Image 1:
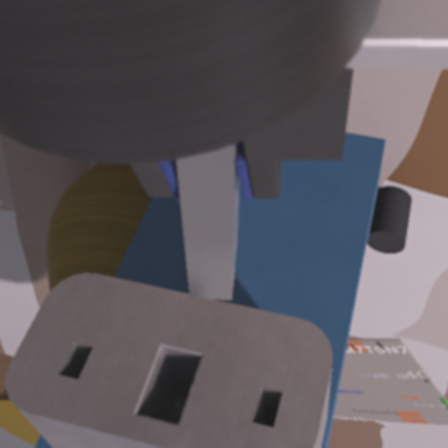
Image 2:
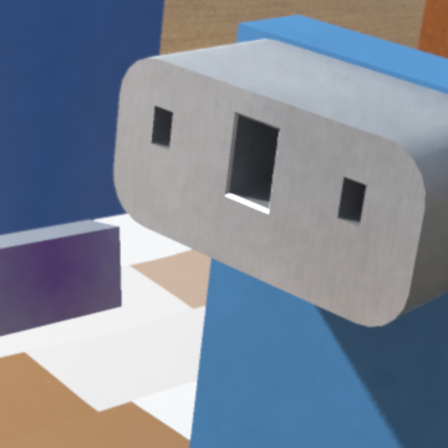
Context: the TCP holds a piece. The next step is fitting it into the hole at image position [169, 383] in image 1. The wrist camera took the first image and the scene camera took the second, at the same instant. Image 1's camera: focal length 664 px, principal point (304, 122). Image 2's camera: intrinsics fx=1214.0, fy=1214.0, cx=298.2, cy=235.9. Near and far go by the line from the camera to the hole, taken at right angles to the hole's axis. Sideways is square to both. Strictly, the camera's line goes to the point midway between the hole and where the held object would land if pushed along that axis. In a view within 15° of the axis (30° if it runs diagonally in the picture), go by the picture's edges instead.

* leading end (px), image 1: (214, 266)
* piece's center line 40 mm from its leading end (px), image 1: (212, 180)
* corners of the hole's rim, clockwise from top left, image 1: (162, 346), (201, 355), (178, 423), (136, 413)
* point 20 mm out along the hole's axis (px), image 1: (158, 353)
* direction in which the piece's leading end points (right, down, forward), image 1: [-0.09, 0.62, 0.78]
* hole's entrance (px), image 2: (251, 162)
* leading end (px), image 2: (105, 262)
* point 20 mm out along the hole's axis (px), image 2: (192, 179)
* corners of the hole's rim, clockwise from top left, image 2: (236, 115), (277, 130), (266, 210), (227, 193)
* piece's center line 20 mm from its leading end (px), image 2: (27, 279)
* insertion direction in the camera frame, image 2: [0.60, -0.23, 0.76]
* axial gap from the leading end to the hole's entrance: 34.1 mm
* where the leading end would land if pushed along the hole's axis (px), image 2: (210, 228)
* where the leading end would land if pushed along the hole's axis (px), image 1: (225, 325)
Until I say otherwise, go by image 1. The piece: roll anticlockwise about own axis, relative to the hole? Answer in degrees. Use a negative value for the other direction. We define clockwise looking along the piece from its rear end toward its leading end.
12
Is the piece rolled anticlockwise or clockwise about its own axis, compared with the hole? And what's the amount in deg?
anticlockwise, 12°
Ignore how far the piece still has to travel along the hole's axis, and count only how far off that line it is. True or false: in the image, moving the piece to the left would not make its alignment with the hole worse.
True
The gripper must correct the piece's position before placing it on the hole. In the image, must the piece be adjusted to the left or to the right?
To the left
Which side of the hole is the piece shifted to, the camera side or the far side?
The far side, 11.0 mm.
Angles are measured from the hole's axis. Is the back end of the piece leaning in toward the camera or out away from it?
toward
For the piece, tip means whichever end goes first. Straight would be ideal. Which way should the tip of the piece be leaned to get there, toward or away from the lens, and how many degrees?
Toward the lens, 5°
